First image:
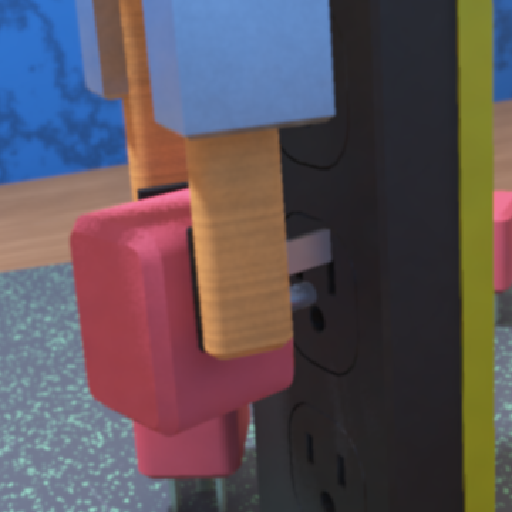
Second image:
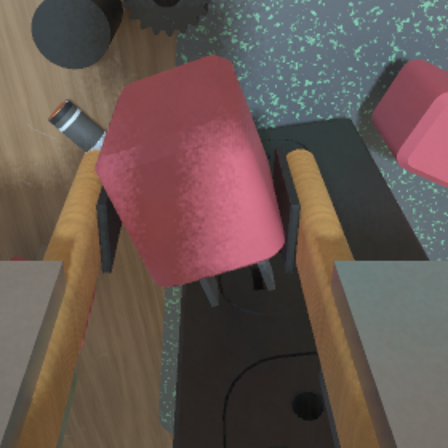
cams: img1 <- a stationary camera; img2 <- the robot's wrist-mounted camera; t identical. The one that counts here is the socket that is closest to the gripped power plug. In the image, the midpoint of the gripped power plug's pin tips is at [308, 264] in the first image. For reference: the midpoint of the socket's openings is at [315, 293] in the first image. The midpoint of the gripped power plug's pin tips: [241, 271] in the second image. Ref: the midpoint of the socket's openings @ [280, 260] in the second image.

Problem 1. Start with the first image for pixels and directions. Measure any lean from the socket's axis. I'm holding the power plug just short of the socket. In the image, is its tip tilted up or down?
Up
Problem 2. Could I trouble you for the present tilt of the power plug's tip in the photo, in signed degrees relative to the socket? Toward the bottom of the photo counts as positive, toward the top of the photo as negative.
-3.8°
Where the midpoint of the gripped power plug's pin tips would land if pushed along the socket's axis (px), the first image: [338, 256]
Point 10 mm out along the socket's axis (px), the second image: [276, 227]
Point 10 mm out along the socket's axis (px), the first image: [274, 303]
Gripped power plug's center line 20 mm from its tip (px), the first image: [229, 290]
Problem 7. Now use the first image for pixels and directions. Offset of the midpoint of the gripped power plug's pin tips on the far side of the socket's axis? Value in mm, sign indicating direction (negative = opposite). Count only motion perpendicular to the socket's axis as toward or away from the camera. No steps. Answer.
-12.7
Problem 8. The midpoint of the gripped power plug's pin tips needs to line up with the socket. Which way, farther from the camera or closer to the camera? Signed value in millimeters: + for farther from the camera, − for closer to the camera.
12.7
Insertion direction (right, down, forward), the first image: [0.87, -0.20, 0.45]
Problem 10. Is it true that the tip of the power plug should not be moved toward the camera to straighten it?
No
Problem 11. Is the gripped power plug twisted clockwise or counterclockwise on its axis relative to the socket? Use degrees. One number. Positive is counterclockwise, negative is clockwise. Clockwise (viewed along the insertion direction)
0.8
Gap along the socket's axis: 7.2 mm
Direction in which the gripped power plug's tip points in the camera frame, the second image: [0.35, 0.86, 0.38]
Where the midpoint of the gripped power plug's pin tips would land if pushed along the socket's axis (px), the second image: [245, 295]
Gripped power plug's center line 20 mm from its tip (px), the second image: [211, 202]
